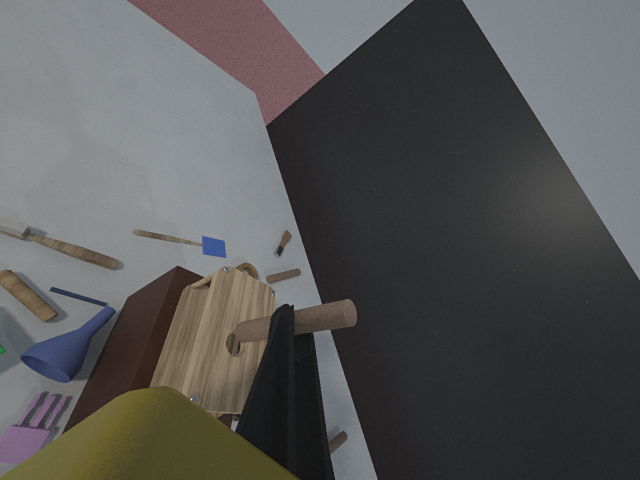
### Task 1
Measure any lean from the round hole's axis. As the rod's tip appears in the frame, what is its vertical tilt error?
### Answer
Tip tilted up
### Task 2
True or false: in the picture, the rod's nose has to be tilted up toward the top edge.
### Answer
False
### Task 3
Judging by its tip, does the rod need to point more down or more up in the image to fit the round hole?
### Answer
down
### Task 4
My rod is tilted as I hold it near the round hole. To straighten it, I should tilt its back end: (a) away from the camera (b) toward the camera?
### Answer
a
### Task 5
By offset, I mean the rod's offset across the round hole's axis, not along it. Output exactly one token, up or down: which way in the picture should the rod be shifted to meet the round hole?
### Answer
down
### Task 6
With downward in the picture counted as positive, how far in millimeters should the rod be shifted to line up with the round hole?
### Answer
+6.6 mm
